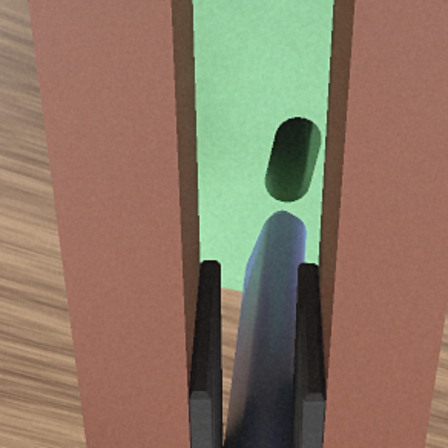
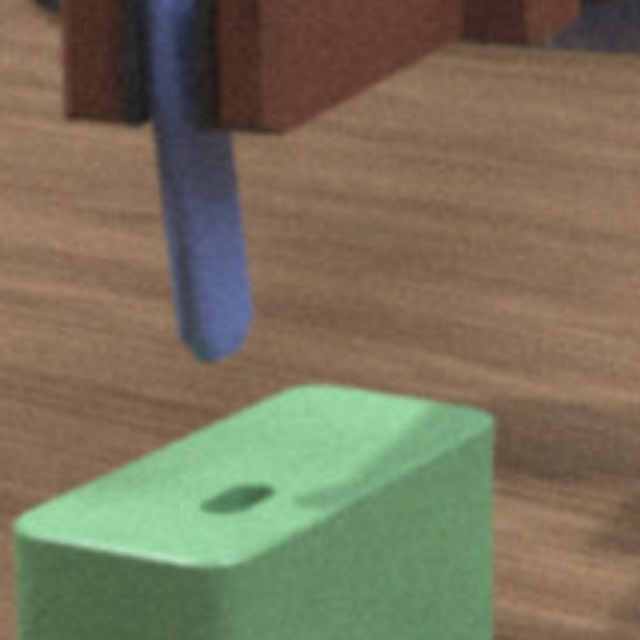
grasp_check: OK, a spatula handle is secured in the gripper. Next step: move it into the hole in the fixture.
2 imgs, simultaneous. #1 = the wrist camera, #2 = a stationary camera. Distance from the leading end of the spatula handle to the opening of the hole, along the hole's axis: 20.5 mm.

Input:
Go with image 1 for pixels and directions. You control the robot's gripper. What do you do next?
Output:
Tilt the spatula handle's rear end 4° to the right and 6° toward the viewer, pivoting on its leading end. Turn it 7° anticlockwise, as seen from its rear end. Move the spatula handle 2.4 mm to the right. Then guide it straight in.
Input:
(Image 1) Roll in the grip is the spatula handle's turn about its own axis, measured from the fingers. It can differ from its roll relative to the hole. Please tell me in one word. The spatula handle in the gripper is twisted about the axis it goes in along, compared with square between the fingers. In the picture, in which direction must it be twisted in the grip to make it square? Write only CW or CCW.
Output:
CCW
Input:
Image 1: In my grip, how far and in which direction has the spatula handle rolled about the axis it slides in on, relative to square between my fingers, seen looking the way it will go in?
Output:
18° clockwise
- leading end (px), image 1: (277, 233)
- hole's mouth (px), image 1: (292, 160)
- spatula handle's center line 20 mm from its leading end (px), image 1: (267, 335)
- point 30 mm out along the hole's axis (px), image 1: (296, 273)
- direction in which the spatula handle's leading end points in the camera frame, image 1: [0.03, -0.75, 0.66]
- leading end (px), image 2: (219, 353)
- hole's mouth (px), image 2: (238, 499)
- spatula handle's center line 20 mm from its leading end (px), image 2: (202, 212)
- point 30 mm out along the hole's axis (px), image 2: (234, 286)
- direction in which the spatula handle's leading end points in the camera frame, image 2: [0.04, 0.93, 0.36]
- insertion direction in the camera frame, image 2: [-0.04, 0.96, 0.27]
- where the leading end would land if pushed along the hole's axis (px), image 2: (221, 497)
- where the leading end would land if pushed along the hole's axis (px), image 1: (276, 160)
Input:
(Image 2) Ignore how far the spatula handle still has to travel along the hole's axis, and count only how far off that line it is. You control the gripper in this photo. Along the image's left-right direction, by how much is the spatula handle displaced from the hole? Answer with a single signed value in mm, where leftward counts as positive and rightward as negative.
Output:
+2.2 mm
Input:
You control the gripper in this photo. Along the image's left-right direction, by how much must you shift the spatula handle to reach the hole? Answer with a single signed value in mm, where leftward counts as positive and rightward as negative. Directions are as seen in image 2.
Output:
-2.2 mm
